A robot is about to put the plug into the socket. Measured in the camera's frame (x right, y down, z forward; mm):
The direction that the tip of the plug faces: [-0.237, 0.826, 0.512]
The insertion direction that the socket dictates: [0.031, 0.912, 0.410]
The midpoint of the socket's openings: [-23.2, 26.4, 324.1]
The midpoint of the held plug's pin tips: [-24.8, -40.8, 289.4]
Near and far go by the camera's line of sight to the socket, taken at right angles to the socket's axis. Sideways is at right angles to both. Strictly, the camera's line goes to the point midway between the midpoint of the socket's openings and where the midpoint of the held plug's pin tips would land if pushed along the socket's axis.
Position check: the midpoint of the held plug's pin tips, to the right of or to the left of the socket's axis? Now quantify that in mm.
right, 0.3 mm
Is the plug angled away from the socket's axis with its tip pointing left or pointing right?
left
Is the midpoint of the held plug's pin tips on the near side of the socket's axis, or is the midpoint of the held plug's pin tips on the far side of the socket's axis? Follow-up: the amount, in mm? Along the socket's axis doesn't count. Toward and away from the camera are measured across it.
near side, 4.1 mm
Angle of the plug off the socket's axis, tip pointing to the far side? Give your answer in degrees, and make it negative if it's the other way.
+9
